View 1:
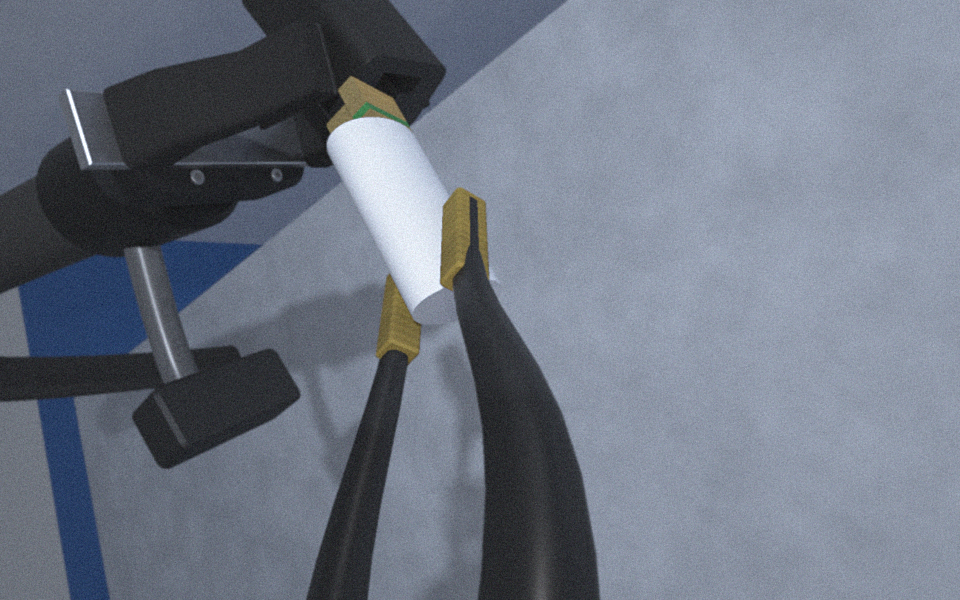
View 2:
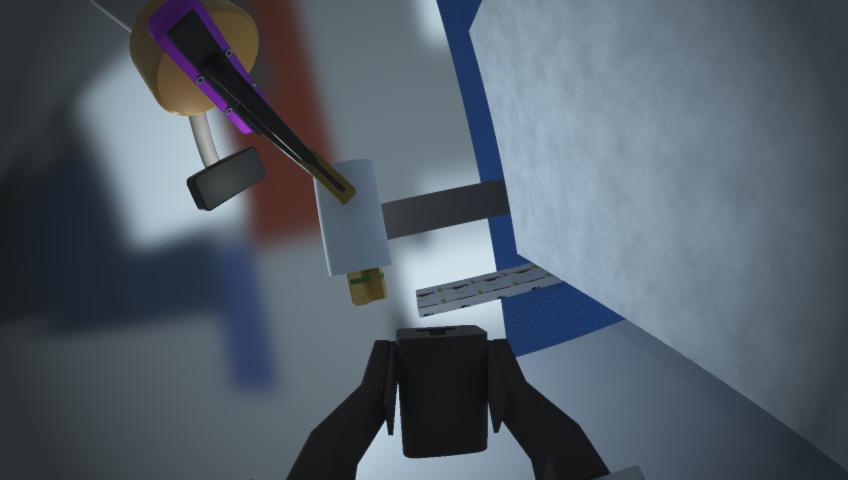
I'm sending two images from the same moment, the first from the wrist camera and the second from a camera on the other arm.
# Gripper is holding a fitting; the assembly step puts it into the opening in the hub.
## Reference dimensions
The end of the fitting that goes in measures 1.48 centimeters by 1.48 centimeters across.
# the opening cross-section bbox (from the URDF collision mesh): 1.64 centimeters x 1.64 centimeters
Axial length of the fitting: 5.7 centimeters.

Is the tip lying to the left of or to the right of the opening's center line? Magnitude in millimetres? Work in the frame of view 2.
Left, 28 mm

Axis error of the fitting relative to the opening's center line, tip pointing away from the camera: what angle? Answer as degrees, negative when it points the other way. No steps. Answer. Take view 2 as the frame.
3.0

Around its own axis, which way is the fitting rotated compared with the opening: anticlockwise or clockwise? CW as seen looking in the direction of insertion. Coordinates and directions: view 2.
Clockwise

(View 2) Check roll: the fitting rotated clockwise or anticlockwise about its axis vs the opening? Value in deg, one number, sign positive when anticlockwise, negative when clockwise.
-12.3

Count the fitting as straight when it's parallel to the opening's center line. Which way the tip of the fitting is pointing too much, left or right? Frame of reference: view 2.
It points too much to the right.

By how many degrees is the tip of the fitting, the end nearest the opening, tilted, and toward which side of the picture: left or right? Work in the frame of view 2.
9.5° to the right

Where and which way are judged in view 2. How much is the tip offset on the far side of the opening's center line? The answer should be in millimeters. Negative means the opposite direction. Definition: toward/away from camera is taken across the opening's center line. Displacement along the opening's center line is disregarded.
6
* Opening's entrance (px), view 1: (389, 98)
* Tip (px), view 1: (352, 106)
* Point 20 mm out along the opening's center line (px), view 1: (429, 147)
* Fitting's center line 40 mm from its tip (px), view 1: (424, 237)
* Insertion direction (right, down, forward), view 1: [-0.60, -0.78, 0.20]
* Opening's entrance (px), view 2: (437, 331)
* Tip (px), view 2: (366, 302)
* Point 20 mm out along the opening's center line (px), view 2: (435, 281)
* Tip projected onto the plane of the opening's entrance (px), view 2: (368, 331)
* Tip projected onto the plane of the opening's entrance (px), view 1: (324, 71)
